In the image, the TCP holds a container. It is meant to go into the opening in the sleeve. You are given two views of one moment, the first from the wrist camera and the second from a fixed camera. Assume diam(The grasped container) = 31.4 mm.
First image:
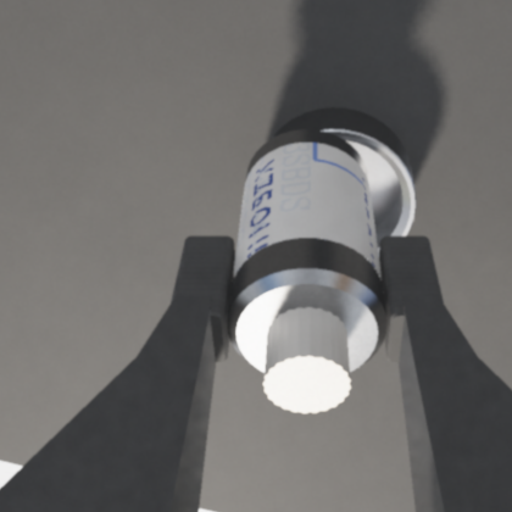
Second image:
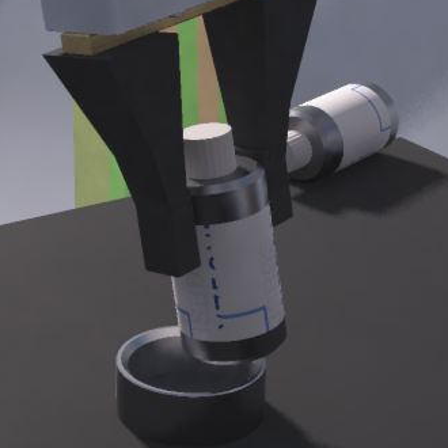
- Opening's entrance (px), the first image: (333, 206)
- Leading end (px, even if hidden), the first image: (307, 178)
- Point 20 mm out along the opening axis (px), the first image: (331, 244)
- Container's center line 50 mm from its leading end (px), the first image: (307, 317)
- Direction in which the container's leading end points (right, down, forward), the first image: [0.00, -0.60, 0.80]
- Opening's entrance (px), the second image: (190, 358)
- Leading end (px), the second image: (235, 344)
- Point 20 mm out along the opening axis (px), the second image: (190, 298)
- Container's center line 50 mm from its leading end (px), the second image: (212, 186)
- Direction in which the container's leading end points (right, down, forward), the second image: [0.16, 0.96, 0.21]
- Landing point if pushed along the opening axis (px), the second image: (234, 363)
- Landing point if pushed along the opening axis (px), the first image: (308, 168)
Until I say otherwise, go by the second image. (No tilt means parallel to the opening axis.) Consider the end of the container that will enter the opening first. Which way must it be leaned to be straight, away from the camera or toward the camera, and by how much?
Away from the camera, 3°
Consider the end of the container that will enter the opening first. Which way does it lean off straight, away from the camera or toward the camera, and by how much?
Toward the camera, 3°
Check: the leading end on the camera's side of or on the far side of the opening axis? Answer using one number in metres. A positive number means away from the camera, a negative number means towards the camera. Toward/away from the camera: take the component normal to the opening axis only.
-0.002
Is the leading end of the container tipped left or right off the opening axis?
Right
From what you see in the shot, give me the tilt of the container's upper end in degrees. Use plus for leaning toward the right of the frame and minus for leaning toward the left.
-8°
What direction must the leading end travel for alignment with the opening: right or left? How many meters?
Left, 0.013 m
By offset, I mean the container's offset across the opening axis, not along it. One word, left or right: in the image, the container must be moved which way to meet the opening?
left
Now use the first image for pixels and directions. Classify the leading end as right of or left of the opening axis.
Left
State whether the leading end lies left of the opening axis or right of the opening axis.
Left
